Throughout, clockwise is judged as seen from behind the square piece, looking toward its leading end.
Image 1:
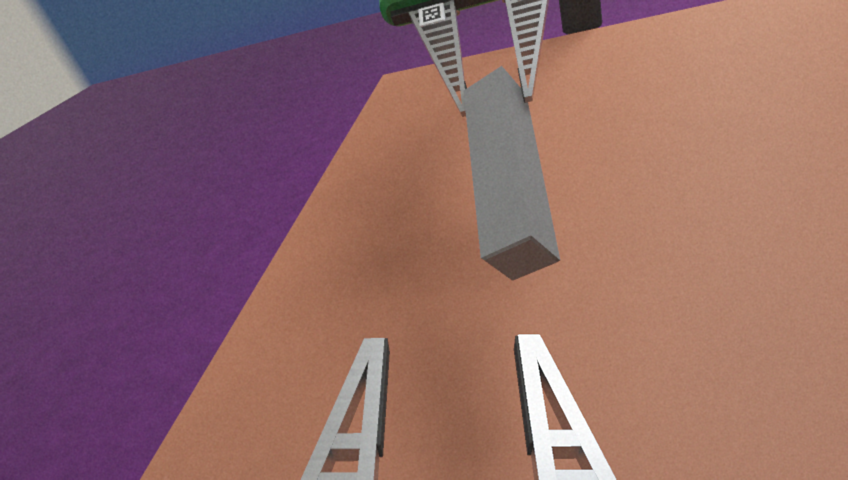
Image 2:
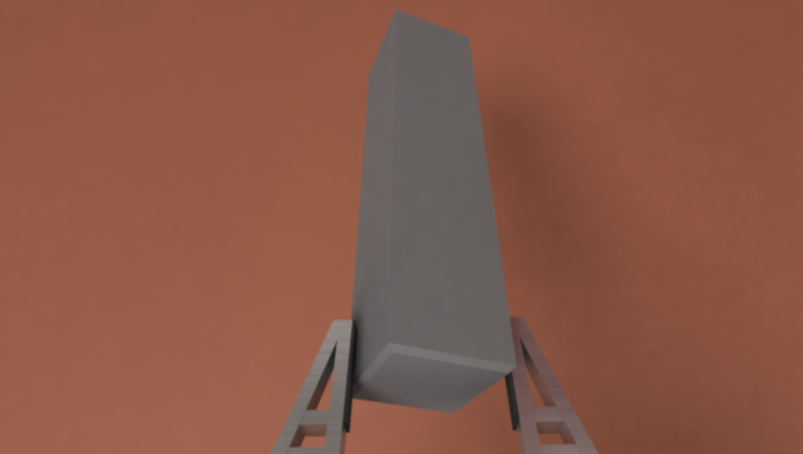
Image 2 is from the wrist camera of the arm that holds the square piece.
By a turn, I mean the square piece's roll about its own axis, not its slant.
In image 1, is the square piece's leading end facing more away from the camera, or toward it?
Toward
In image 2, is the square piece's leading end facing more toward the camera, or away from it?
Away
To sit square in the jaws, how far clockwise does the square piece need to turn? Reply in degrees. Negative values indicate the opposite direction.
-24
